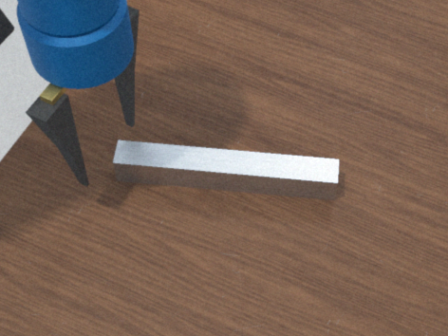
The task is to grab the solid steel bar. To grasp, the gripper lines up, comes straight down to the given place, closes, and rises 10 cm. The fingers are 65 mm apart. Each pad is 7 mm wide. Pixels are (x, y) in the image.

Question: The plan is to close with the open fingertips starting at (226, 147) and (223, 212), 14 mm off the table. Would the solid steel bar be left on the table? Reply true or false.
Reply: false
